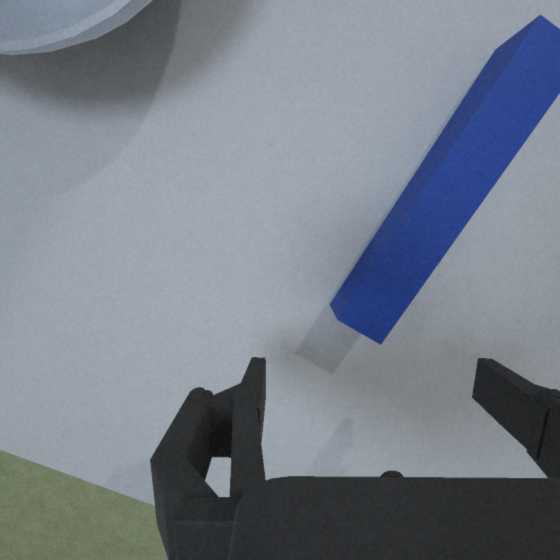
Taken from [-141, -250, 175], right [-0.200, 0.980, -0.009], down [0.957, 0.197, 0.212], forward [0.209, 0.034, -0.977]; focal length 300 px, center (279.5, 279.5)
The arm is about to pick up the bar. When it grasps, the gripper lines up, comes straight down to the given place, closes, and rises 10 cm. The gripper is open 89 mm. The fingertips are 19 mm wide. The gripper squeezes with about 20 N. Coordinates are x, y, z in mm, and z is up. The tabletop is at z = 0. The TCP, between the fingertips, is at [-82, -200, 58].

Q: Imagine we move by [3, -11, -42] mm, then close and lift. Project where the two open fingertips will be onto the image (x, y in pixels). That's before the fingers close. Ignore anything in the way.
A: [249, 339] and [407, 340]

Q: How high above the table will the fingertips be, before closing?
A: 16 mm

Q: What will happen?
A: A finger catches its edge, and pushes it aside.

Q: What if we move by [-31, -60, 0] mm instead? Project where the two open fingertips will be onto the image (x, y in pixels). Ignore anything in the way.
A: [133, 281] and [356, 281]

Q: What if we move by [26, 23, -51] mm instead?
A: [299, 378] and [444, 379]

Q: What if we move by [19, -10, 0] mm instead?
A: [235, 412] and [438, 413]
